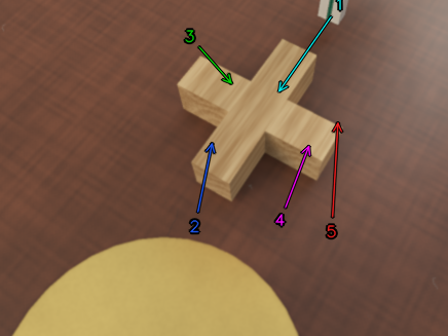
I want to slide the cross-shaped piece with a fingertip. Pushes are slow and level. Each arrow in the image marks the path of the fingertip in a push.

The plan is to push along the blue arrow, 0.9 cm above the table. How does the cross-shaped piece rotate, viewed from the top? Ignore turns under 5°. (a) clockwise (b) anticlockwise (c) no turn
a
